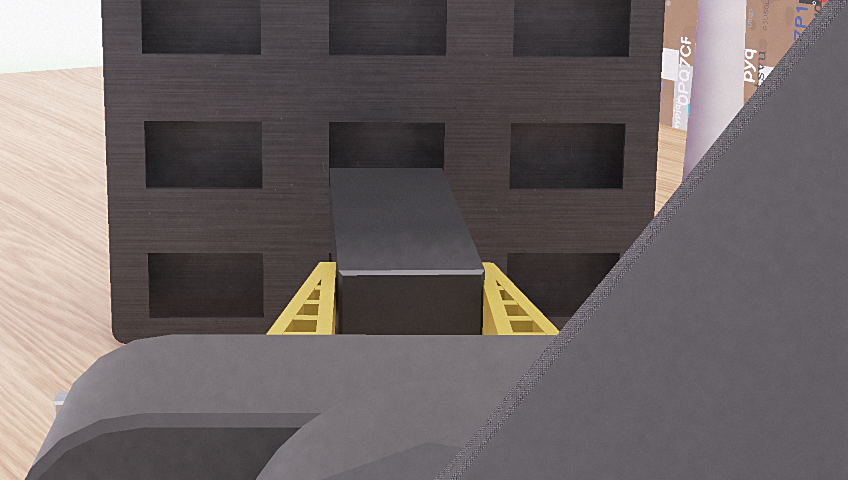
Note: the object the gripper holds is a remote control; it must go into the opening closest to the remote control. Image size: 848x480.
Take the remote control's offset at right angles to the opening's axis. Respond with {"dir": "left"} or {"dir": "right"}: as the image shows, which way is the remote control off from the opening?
{"dir": "left"}
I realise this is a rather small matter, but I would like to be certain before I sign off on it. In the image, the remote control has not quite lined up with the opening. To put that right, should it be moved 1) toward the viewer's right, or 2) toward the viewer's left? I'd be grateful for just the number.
1
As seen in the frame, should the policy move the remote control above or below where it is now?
Above
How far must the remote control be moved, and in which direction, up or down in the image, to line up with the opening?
7.6 mm up
